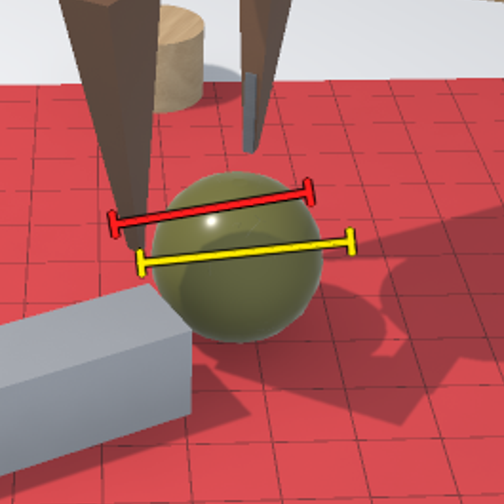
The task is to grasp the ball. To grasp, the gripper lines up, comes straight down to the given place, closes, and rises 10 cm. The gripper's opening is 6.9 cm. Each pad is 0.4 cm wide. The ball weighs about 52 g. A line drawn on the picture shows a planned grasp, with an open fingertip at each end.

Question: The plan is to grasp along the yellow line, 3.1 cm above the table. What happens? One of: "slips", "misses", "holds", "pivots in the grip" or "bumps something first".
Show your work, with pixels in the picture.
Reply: Open fingertips: (140, 263) and (351, 241)
Way in: clear.
The fingers overlap it by 2.4 cm from their tips.
Width at the pads: 5.3 cm
Once gripped, the pads press on it about 10° from head-on.
Weight: about 52 g
Center of mass: (236, 257), 0.3 cm horizontally from the middle of where it's gripped
The pads can hold that.
Answer: holds
